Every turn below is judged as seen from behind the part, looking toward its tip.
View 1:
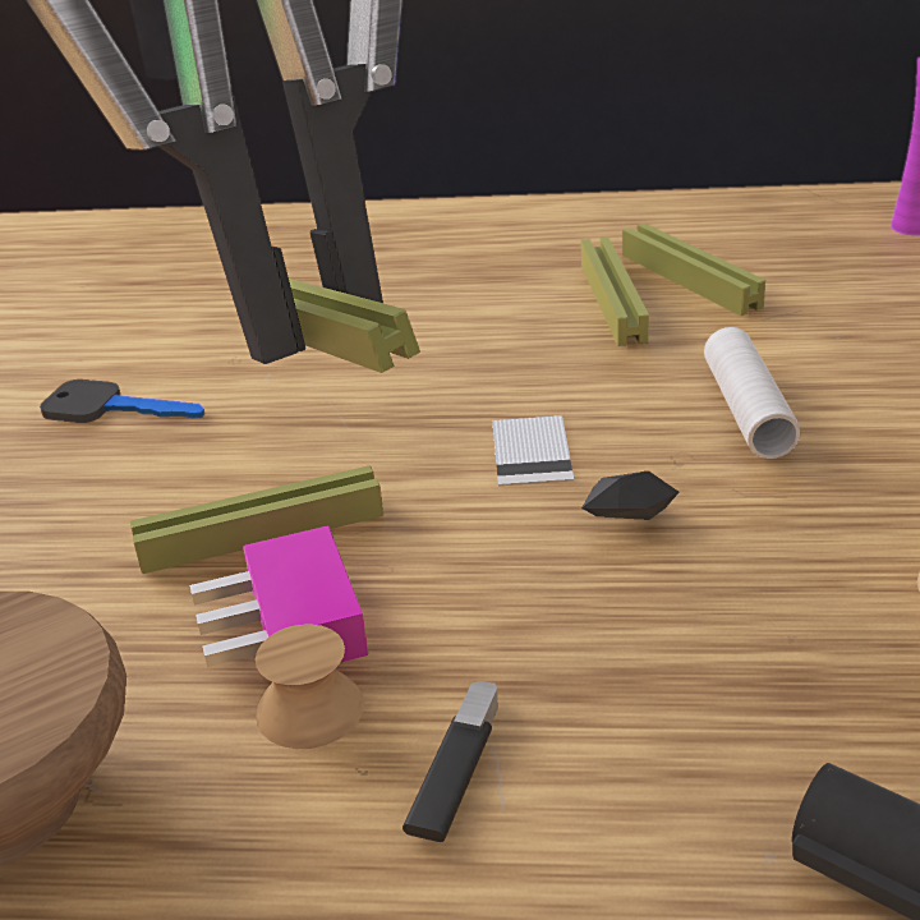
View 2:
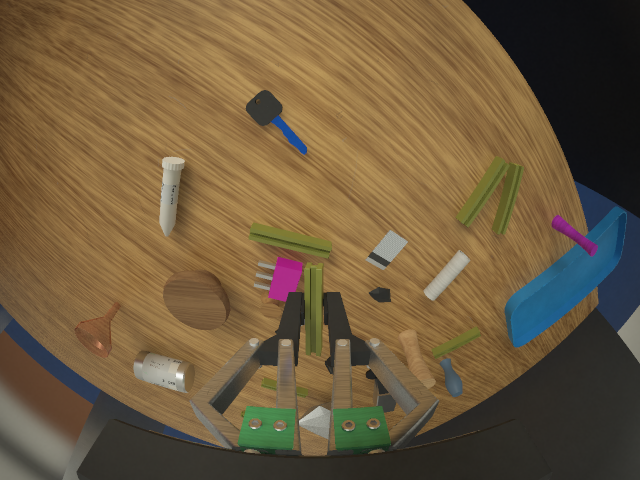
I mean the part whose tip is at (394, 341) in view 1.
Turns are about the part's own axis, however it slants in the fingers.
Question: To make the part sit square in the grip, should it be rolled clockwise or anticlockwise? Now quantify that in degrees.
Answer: 8° anticlockwise

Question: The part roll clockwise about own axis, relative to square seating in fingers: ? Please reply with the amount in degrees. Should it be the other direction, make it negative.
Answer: 8
